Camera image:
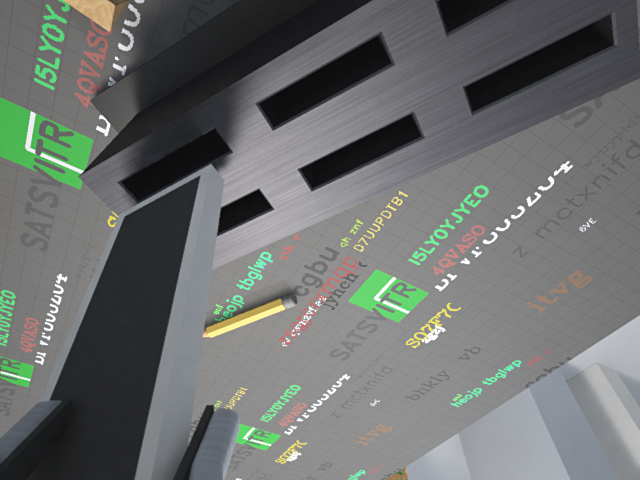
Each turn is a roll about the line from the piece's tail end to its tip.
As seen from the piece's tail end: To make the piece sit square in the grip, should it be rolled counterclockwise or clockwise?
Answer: Clockwise
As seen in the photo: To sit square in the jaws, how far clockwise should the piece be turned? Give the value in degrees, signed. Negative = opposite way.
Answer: +28
